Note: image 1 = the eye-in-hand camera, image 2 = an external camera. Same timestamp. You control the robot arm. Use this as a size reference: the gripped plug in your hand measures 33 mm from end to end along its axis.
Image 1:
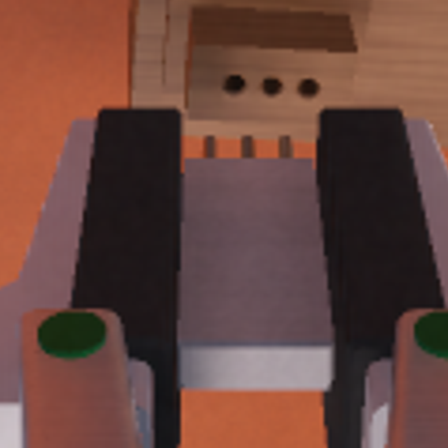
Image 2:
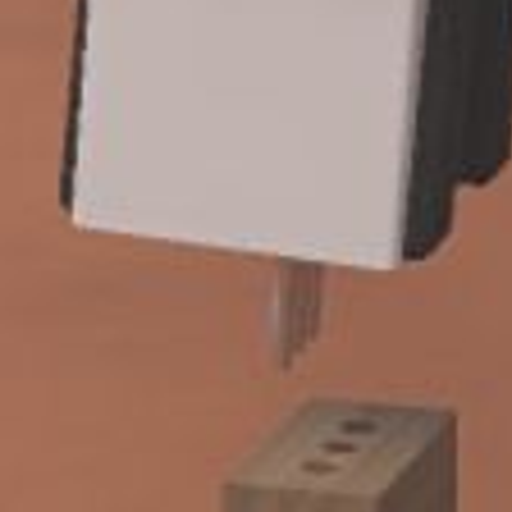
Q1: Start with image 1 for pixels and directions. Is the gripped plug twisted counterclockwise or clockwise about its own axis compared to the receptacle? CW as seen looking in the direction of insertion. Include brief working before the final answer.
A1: Across its tip, its midline runs from (203, 141) to (291, 141)
Matched to the receptacle, that would run from (203, 138) to (291, 145)
So it's rolled about 5° counterclockwise
Final answer: counterclockwise

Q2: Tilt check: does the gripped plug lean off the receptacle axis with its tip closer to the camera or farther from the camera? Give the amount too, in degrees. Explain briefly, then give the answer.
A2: Tip at (247, 141)
30 mm back along its center line: (254, 342)
If it were straight, that would be at (273, 369)
The difference has a component of 27.6 px closer to the camera
At about 9.63 px/mm, that's 27.6 / 9.63 = 2.9 mm
Its rear end leans asin(2.9 / 30) = 6° that way, so its tip points farther from the camera
Final answer: farther, 6 deg

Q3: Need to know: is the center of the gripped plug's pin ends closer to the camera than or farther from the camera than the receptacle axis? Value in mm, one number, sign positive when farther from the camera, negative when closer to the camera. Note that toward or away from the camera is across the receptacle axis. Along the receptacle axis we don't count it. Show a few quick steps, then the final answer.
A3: Image 1: tip at (247, 141), receptacle at (271, 86)
Image 2: tip at (292, 351), receptacle at (342, 445)
Let g be the gap along the axis, d the offset away from image 1's camera, and s the offset to the right in image 1
s ≈ -2.9 mm
In image 1 it looks 4.7 mm out along the axis: 0.56 g + 0.83 d + 0.02 s = 4.7
In image 2 it looks 5.0 mm out along the axis: 0.95 g + 0.02 d - 0.3 s = 5.0
Solving: g = 4.3 mm, d = 2.8 mm
Final answer: +2.8
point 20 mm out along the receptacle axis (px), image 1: (290, 219)
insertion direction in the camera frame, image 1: [-0.05, -0.56, 0.83]
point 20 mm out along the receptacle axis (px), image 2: (342, 78)
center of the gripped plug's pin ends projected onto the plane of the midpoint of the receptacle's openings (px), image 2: (292, 428)
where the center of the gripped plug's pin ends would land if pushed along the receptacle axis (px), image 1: (244, 115)

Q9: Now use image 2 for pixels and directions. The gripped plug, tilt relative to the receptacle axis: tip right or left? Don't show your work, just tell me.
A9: left
